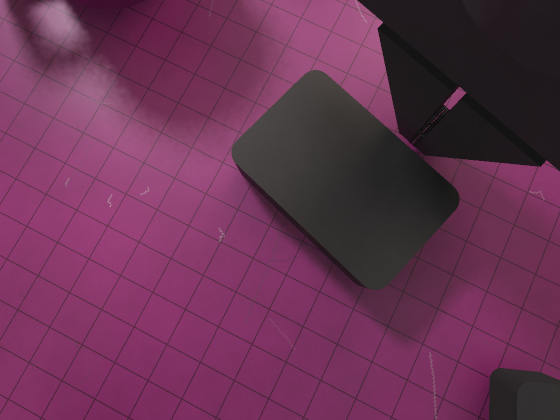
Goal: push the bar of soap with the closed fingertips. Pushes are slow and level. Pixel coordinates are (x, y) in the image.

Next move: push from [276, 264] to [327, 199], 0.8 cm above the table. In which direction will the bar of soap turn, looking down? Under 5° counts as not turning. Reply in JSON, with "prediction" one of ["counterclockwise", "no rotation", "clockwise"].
{"prediction": "no rotation"}
